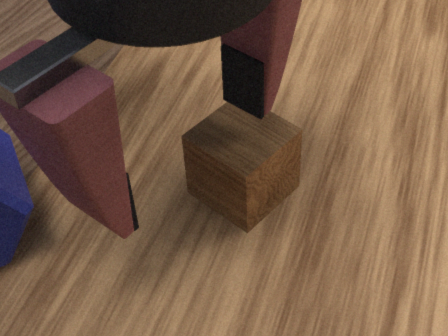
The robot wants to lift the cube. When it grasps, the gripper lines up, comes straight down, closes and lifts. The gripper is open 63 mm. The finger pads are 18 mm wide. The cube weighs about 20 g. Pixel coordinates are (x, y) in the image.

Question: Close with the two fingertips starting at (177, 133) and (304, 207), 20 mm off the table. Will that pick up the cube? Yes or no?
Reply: Yes
